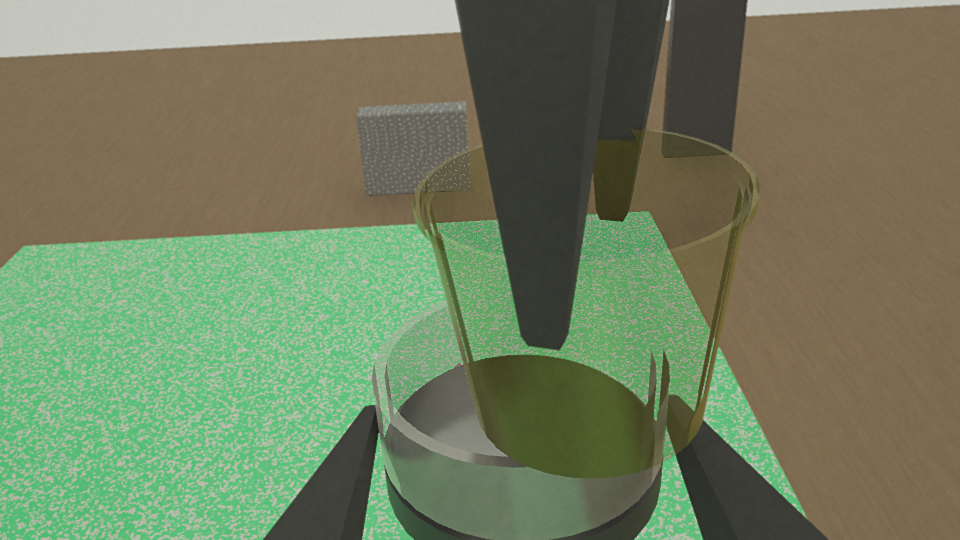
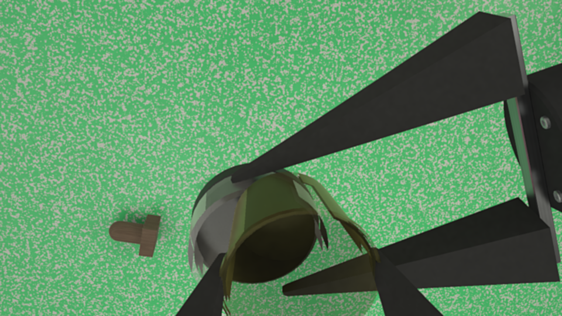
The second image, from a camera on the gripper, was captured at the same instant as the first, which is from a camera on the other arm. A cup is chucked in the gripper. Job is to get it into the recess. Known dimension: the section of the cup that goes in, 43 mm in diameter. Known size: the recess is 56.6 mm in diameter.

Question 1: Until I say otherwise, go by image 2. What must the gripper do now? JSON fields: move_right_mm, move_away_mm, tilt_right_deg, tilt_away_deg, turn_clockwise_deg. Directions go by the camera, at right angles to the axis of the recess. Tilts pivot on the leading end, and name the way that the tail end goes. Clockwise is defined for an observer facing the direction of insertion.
{"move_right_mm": -13.7, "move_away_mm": 15.1, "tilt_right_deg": 1, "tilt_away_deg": -2, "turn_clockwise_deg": 0}
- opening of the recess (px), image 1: (519, 363)
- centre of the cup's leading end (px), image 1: (588, 398)
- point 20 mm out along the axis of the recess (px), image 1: (516, 281)
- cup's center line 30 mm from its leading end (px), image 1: (583, 260)
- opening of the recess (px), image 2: (259, 251)
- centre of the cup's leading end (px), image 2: (284, 218)
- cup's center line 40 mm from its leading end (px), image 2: (299, 275)
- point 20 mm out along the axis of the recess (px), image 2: (263, 278)
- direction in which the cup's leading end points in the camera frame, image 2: [-0.12, -0.38, 0.92]
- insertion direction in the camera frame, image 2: [-0.12, -0.34, 0.93]
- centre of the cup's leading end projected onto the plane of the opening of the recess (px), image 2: (283, 214)
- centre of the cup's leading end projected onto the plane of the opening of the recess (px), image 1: (587, 410)
